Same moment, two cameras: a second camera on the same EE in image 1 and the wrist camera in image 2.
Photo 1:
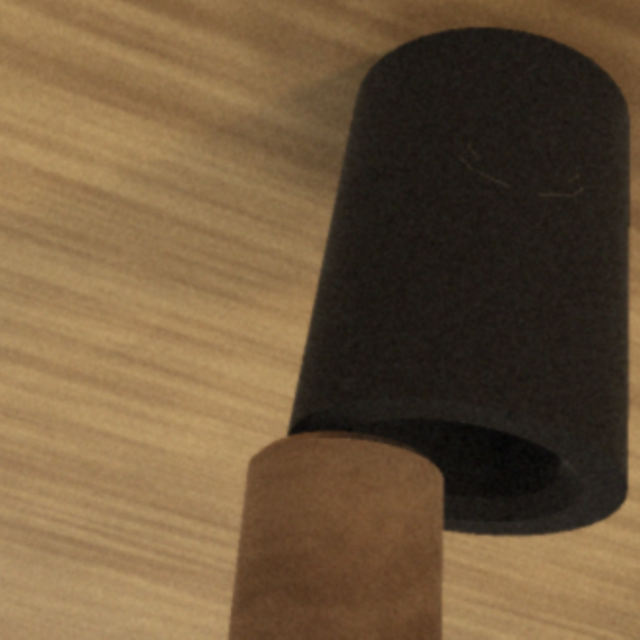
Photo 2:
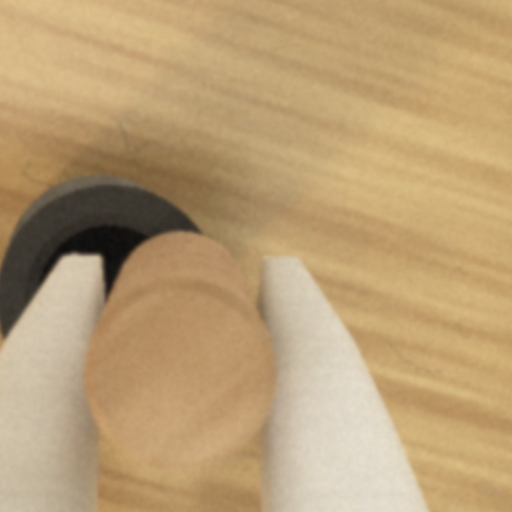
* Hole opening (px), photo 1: (451, 474)
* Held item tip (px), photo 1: (345, 465)
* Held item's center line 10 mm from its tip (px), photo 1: (338, 587)
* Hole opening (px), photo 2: (109, 297)
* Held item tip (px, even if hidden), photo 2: (180, 296)
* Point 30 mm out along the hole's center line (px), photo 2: (123, 332)
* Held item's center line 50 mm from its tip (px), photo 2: (180, 363)
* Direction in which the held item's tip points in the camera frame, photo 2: [-0.02, -0.02, 1.00]
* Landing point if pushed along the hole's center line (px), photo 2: (180, 295)
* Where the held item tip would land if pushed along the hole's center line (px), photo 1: (347, 455)

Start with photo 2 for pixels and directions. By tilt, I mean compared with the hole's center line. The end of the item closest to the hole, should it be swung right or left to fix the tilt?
It should be swung left.

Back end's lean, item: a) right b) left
b

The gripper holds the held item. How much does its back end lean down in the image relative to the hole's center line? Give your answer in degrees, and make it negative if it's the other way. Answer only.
0

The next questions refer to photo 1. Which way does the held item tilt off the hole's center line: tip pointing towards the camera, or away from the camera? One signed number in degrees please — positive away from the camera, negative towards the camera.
0

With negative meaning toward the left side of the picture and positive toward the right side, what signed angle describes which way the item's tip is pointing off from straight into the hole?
-6°

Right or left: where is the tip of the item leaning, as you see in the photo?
left
